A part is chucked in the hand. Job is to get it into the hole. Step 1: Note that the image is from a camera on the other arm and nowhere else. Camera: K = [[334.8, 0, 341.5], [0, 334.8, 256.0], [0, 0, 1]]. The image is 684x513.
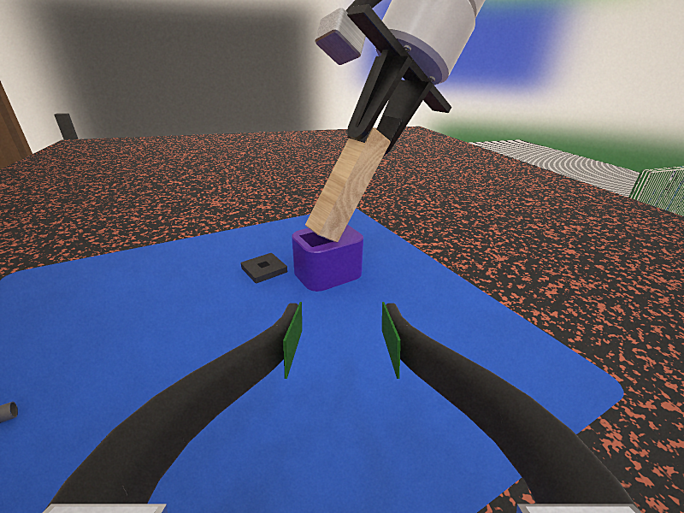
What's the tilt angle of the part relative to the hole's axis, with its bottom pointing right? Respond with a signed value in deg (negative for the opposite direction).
-28
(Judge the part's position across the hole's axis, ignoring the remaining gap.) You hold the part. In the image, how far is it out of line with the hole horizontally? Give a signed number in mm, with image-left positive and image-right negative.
-2 mm
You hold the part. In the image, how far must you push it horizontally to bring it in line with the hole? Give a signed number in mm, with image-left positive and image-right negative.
+2 mm
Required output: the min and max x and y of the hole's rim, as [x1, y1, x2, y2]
[299, 229, 338, 247]
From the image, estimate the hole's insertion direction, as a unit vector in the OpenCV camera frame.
[-0.01, 0.86, 0.50]
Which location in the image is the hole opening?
(318, 237)
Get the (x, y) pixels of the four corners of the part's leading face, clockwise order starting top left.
(305, 226), (323, 233), (336, 242), (318, 235)
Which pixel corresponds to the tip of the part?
(320, 234)
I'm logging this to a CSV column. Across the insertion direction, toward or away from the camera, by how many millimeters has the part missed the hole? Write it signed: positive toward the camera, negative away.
5
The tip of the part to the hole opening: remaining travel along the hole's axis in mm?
6 mm
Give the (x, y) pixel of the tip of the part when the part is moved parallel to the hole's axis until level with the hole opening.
(321, 240)
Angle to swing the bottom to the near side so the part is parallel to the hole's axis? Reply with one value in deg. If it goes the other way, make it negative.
-18
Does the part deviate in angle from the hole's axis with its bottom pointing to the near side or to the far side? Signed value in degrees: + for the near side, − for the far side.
18
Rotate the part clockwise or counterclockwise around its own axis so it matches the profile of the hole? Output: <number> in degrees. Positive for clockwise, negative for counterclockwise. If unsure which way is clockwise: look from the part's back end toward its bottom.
4
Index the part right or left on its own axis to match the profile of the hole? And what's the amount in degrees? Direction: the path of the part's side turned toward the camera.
Left, 4°
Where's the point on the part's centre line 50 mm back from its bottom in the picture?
(350, 177)
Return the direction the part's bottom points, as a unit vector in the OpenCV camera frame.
[-0.47, 0.87, 0.15]
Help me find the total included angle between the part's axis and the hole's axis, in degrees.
33°
